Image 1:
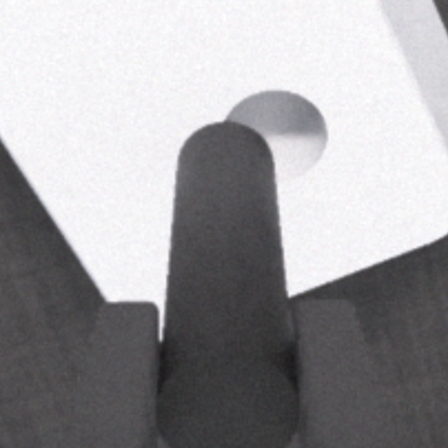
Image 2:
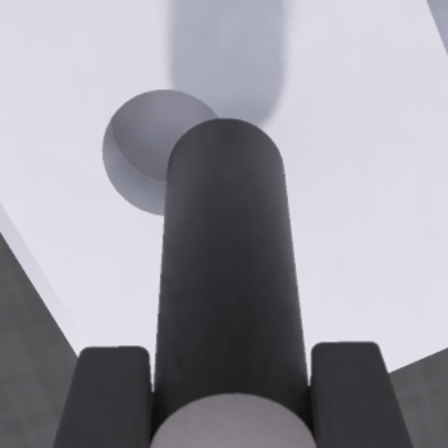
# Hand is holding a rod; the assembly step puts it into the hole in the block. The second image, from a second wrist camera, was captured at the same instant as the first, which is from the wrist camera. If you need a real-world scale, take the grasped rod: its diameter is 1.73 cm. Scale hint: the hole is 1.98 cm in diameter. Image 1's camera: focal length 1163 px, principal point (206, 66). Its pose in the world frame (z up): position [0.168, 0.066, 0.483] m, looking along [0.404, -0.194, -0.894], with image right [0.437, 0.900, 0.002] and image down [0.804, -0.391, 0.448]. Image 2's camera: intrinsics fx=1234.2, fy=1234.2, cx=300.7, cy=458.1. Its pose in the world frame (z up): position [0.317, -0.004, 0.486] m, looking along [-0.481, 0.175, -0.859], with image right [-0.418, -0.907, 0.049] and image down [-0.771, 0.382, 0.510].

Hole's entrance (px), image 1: (274, 137)
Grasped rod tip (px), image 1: (225, 166)
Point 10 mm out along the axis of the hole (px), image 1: (277, 165)
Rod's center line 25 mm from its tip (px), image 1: (226, 234)
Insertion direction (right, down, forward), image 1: [0.00, -0.45, 0.89]
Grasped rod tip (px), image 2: (226, 174)
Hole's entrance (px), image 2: (166, 154)
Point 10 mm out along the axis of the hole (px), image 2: (163, 174)
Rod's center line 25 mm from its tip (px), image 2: (228, 255)
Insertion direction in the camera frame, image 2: [-0.05, -0.51, 0.86]
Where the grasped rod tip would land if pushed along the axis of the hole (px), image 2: (226, 154)
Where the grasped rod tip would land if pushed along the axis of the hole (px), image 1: (224, 137)
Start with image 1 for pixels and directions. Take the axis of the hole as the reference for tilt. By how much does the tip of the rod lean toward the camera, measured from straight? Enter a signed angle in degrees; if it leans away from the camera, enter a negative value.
-6.7°
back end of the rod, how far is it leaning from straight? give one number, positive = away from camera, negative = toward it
-6.7°
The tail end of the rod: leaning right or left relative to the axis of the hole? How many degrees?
0.3° left
